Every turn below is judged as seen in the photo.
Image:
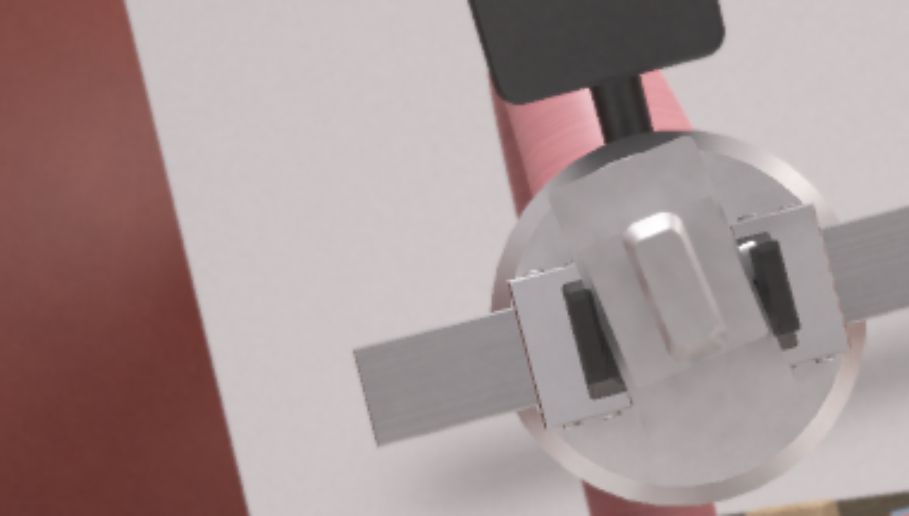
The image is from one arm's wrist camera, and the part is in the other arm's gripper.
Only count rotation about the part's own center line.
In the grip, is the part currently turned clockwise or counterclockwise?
counterclockwise

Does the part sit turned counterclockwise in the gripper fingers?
yes
